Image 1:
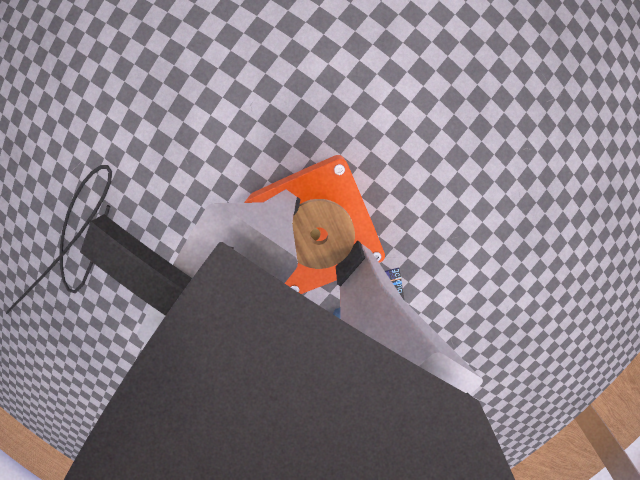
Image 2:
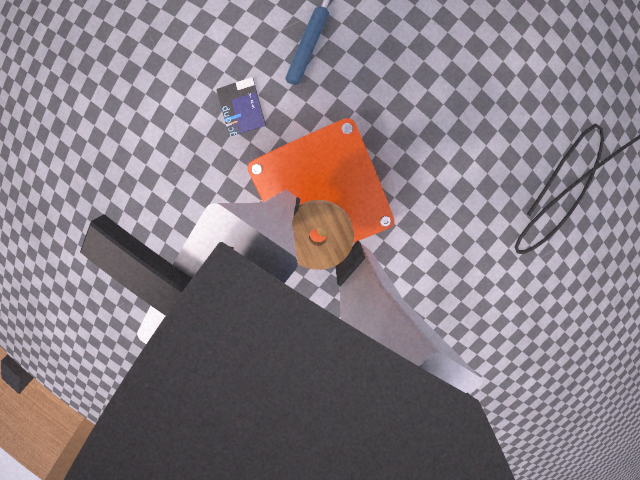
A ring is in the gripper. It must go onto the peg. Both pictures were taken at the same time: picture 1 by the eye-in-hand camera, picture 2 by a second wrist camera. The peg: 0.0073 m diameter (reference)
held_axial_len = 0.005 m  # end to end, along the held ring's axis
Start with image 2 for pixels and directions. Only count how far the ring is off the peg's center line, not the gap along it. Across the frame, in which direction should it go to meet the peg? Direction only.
right

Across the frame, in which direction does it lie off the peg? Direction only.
left

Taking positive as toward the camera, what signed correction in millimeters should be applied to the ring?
+1.6 mm
